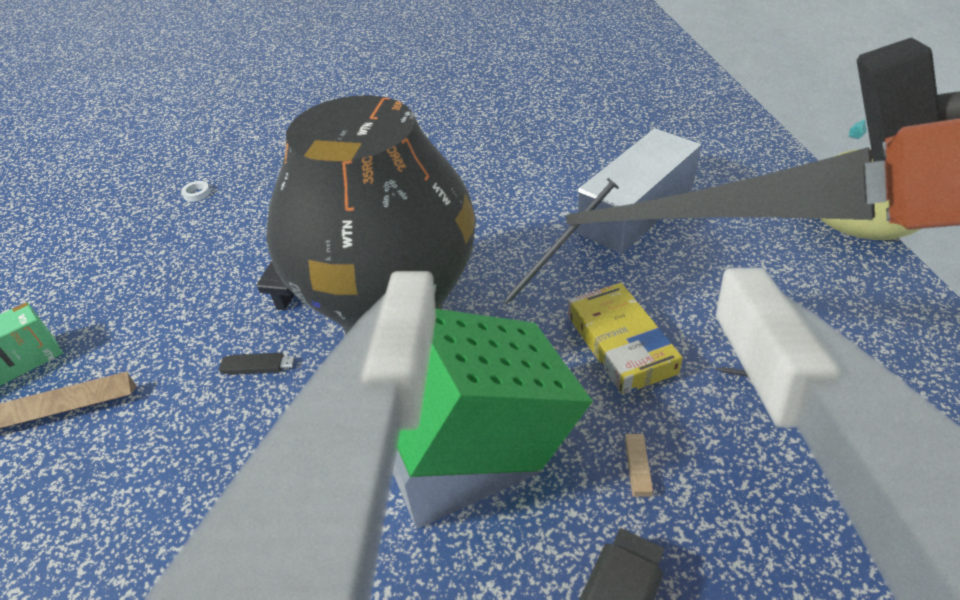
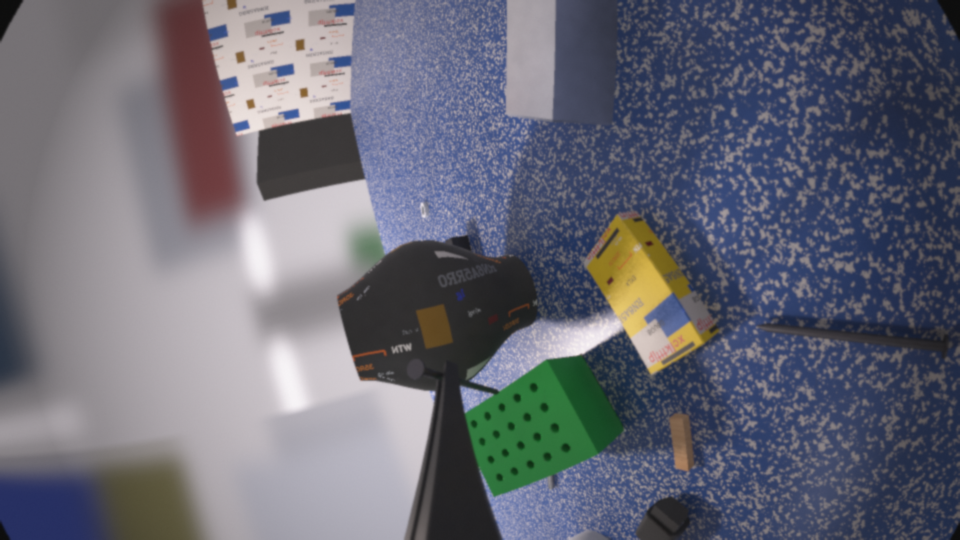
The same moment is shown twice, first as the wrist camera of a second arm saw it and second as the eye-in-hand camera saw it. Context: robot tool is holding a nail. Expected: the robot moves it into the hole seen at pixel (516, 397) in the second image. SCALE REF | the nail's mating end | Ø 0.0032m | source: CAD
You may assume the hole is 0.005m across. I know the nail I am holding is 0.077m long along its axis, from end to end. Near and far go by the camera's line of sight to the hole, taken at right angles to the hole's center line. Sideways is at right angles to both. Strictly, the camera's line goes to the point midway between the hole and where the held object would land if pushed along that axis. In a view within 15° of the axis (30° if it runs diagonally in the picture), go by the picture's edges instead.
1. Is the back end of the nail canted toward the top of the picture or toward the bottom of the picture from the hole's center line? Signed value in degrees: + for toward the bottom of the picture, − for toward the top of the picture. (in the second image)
-9
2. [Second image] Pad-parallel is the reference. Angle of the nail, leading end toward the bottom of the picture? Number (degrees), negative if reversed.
19
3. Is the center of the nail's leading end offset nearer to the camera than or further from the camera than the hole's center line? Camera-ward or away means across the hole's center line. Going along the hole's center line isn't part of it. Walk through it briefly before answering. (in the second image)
The second image: leading end at x=499, y=392, hole at x=516, y=397
The first image: leading end at x=503, y=304, hole at x=502, y=328
Let g be the gap along the axis, d the offset away from the second image's camera, and s the offset downward in the second image
s ≈ -5.1 mm
In the second image it looks 8.6 mm out along the axis: 0.57 g + 0.82 d + 0.02 s = 8.6
In the first image it looks 10.0 mm out along the axis: 0.89 g - 0.22 d - 0.39 s = 10.0
Solving: g = 9.9 mm, d = 3.7 mm
Answer: further
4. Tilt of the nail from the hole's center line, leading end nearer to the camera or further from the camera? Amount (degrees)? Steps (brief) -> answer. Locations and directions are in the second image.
Leading end at x=499, y=392
50 mm back along its center line: x=454, y=380
If it were straight, that would be at x=429, y=405
The difference has a component of 24.0 px nearer to the camera
At about 1.63 px/mm, that's 24.0 / 1.63 = 14.7 mm
Its back end leans asin(14.7 / 50) = 17° that way, so its leading end points further from the camera
Answer: further, 17 degrees
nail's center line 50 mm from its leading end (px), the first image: x=573, y=226
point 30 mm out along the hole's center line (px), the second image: x=482, y=406
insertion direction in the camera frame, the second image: [0.64, 0.14, 0.76]
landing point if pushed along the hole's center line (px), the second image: x=509, y=390
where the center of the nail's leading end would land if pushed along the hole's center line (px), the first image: x=494, y=320
